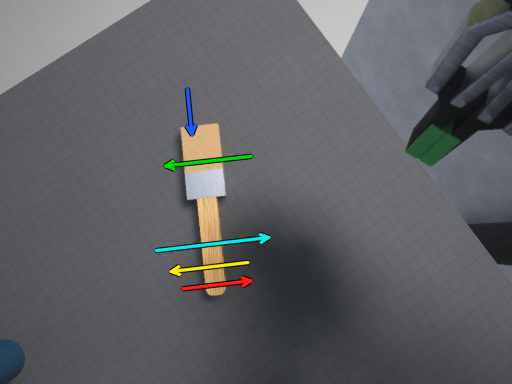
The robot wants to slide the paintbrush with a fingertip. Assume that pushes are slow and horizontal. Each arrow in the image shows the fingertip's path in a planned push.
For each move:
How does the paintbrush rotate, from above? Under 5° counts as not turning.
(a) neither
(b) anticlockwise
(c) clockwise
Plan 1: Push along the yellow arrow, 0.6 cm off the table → c
